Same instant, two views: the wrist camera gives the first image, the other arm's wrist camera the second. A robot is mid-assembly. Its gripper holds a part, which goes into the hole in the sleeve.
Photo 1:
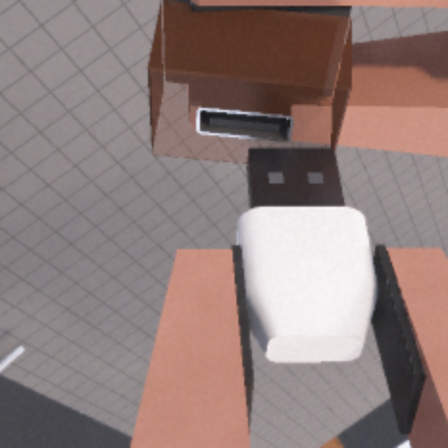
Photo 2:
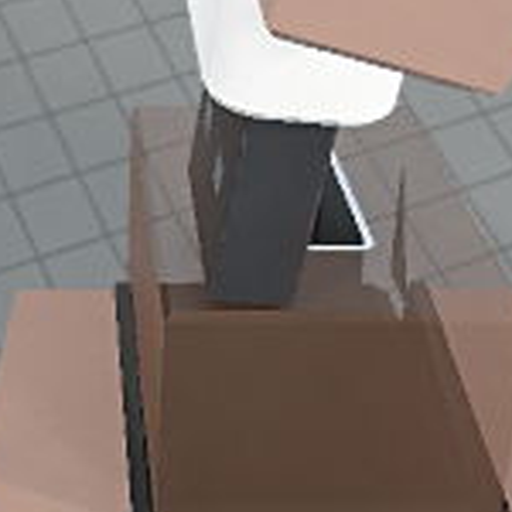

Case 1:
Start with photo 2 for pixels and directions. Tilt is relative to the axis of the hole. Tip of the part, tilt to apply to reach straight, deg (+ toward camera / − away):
6°

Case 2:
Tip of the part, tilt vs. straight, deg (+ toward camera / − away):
-6°

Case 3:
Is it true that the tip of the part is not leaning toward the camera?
Yes

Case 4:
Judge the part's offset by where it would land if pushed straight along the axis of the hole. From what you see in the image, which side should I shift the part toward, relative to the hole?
The right

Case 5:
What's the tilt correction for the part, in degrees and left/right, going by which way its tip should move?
7° right

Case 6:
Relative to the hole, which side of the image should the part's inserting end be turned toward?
Right

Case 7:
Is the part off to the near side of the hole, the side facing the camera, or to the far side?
near

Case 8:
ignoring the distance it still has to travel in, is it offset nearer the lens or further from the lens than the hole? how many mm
nearer the lens, 8 mm

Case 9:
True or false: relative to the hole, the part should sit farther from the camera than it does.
True
